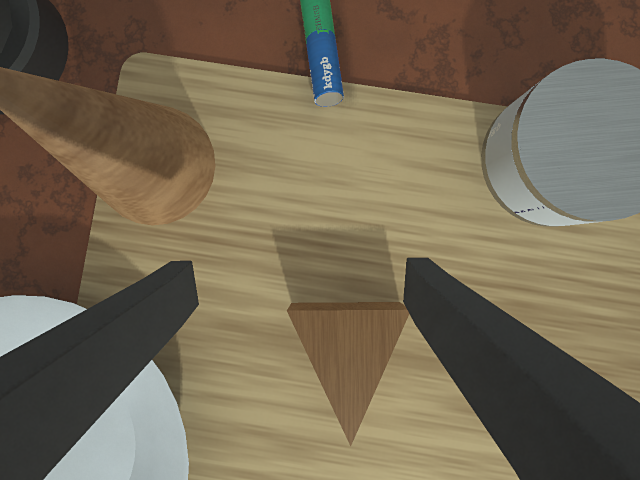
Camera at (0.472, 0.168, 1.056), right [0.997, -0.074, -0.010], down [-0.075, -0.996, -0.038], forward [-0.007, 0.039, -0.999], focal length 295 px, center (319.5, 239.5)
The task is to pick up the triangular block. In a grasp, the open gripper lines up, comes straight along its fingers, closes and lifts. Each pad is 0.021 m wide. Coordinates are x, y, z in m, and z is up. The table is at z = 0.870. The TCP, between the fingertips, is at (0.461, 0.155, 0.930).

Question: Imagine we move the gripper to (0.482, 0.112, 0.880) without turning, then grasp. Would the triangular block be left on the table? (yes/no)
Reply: no

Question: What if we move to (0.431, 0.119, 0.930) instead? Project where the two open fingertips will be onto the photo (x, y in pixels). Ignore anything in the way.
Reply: (131, 373) and (340, 371)
